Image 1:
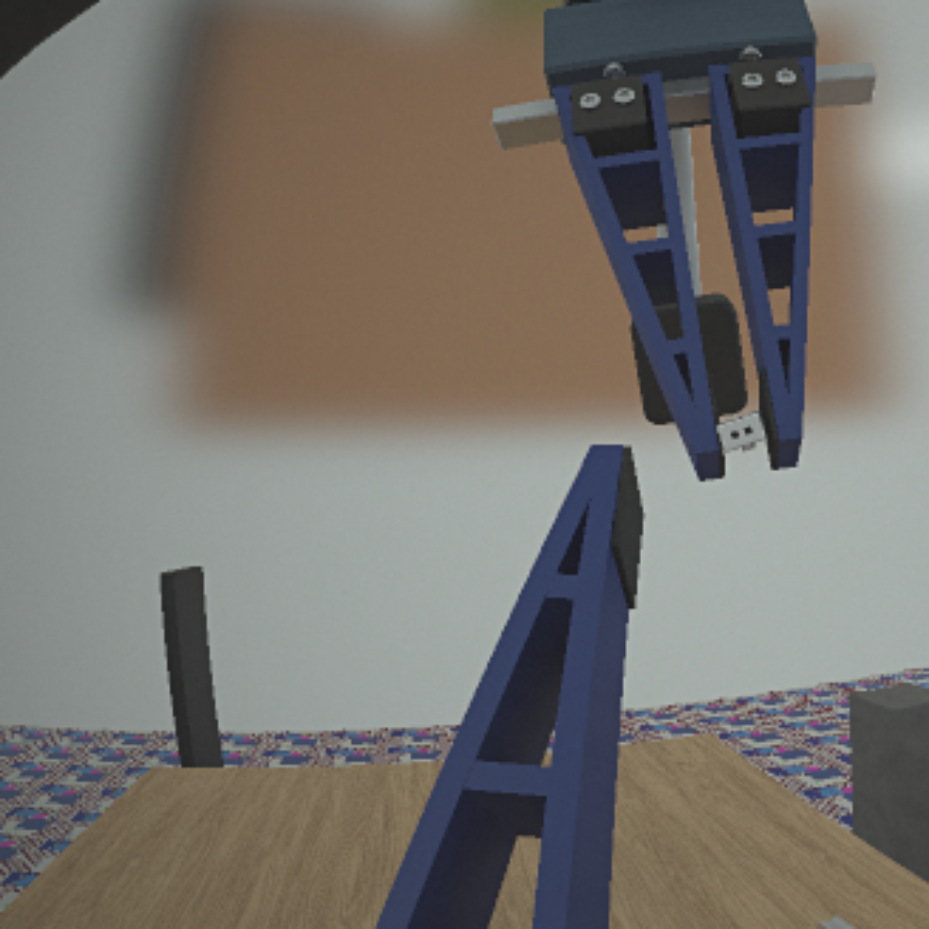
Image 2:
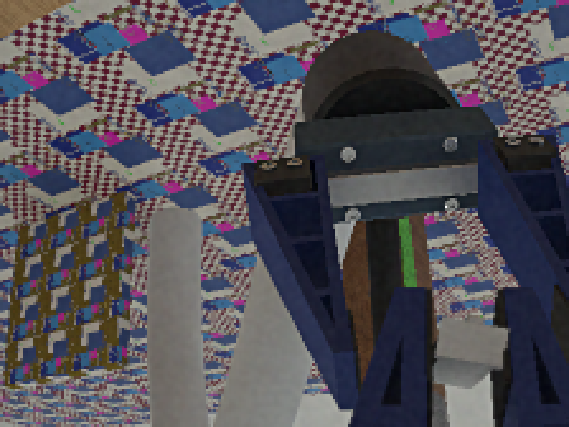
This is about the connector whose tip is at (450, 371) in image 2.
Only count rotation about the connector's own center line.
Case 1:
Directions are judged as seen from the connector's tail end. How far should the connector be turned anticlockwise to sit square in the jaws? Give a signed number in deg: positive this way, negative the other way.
10

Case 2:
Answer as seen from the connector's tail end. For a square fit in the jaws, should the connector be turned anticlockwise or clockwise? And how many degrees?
10° anticlockwise
